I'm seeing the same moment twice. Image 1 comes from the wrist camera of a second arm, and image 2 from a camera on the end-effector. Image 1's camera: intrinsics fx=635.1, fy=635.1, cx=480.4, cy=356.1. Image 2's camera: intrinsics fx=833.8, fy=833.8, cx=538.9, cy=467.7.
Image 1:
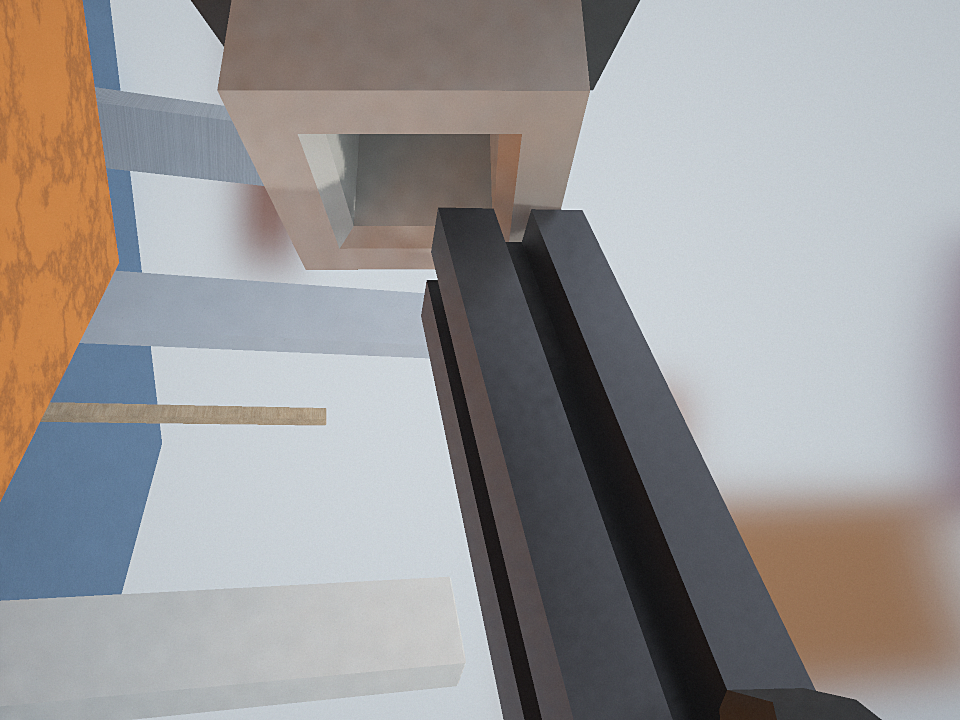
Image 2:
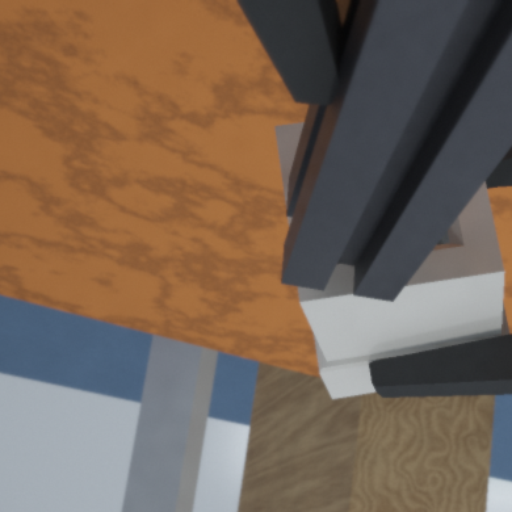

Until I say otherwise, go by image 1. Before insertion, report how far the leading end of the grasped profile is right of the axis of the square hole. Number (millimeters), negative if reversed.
8.1
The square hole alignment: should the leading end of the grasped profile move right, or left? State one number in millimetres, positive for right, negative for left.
-8.1
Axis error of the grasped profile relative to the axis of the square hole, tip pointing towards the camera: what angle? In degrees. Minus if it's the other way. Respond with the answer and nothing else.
-18
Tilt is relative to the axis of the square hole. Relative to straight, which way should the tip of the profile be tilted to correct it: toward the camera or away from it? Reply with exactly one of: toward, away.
toward
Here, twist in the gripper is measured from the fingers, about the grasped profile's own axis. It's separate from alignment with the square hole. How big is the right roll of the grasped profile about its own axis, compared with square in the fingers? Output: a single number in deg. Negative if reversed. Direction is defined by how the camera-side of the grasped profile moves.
1
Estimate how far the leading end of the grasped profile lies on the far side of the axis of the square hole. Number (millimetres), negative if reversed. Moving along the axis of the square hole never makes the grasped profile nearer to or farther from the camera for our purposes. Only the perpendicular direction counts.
7.1
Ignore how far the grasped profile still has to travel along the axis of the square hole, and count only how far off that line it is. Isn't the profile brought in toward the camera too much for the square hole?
No
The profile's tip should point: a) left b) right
b
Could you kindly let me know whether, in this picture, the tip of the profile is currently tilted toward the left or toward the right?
The tip is tilted toward the left.
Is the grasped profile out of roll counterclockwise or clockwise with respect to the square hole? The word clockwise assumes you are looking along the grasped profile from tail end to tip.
clockwise
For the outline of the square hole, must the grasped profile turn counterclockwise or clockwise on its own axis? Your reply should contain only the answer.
counterclockwise
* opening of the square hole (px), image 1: (418, 199)
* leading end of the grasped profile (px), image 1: (497, 265)
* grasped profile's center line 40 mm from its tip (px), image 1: (626, 659)
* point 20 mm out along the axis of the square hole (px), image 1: (414, 393)
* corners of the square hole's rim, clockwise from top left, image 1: (323, 147), (499, 147), (493, 239), (352, 240)
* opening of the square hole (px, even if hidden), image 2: (387, 197)
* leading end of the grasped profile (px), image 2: (341, 240)
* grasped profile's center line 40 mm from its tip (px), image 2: (419, 77)
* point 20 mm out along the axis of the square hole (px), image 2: (369, 101)
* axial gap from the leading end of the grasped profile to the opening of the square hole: 3.6 mm
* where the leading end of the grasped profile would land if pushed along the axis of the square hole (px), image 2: (345, 254)
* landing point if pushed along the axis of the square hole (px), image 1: (496, 237)
